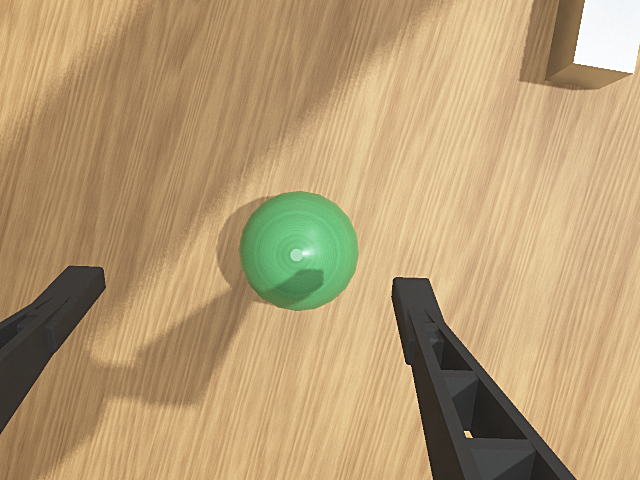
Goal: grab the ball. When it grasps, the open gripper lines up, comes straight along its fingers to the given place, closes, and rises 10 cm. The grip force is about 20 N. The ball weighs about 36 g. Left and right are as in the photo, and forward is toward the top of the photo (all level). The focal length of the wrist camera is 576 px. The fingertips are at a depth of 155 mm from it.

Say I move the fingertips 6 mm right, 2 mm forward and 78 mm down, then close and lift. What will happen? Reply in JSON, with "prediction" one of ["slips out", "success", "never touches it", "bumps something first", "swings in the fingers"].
{"prediction": "success"}

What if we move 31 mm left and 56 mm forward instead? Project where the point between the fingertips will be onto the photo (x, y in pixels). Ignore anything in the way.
(129, 72)

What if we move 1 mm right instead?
(251, 282)

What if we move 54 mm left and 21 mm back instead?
(50, 359)

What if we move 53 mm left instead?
(52, 282)
